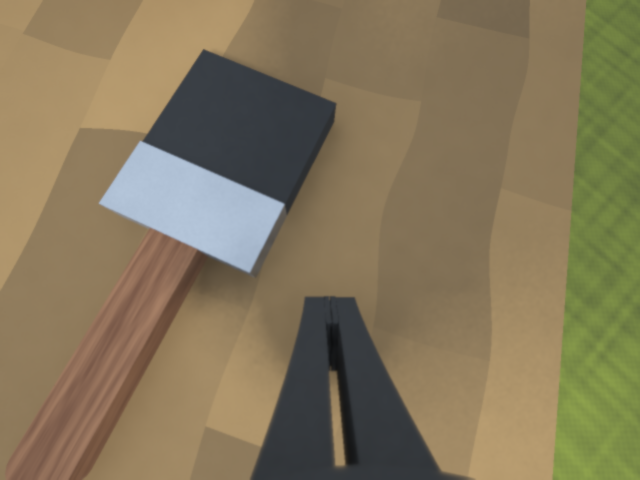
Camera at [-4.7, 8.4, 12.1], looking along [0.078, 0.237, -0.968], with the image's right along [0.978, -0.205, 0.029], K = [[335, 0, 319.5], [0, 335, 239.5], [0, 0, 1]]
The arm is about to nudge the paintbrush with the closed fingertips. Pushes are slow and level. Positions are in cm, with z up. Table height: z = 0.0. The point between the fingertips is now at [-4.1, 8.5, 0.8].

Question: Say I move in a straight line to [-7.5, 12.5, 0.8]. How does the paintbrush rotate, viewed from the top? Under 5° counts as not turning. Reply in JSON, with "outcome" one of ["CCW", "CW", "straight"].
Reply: {"outcome": "straight"}
